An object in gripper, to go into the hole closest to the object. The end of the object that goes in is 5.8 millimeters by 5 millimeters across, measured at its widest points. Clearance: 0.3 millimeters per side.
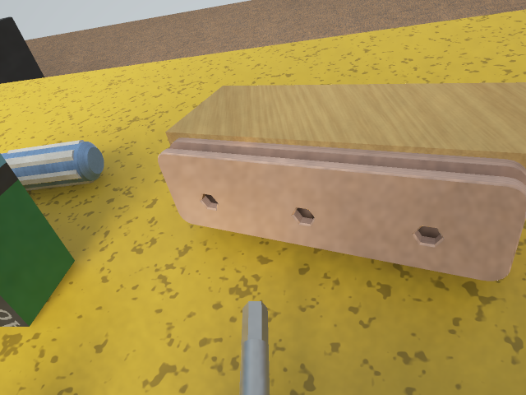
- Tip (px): (255, 306)
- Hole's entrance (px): (303, 217)
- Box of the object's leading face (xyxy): [243, 300, 266, 313]
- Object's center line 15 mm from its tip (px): (254, 369)
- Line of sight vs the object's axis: 53 deg
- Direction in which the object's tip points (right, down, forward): [-0.01, -0.60, 0.80]
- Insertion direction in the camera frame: [0.43, -0.60, 0.68]
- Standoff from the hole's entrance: 31.1 mm
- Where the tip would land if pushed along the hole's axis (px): (302, 220)
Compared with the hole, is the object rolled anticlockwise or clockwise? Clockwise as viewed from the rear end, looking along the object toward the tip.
Clockwise
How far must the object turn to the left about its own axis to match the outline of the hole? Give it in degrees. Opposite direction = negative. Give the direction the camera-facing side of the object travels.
12
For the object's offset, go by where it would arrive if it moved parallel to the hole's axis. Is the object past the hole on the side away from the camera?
Yes
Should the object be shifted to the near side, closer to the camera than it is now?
Yes
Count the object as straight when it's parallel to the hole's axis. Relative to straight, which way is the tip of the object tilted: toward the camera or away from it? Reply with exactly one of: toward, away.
away
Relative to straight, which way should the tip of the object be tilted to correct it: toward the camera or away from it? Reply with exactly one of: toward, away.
toward
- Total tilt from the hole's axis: 26 deg
